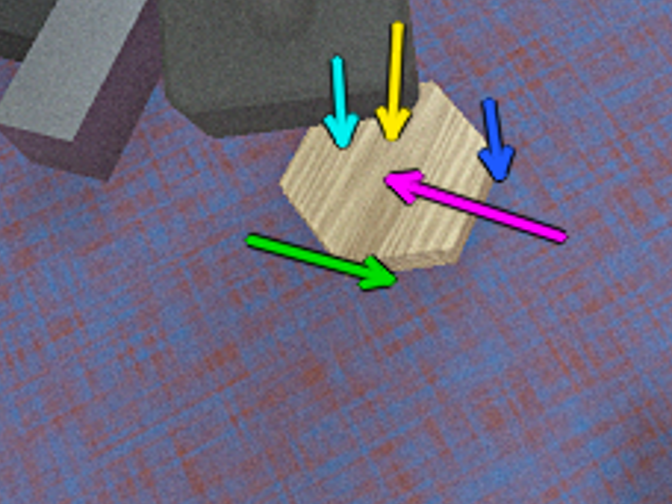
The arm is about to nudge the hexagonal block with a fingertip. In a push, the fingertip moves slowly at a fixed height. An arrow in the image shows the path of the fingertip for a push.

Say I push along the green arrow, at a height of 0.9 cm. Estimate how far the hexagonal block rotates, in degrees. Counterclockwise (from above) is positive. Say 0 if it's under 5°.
21
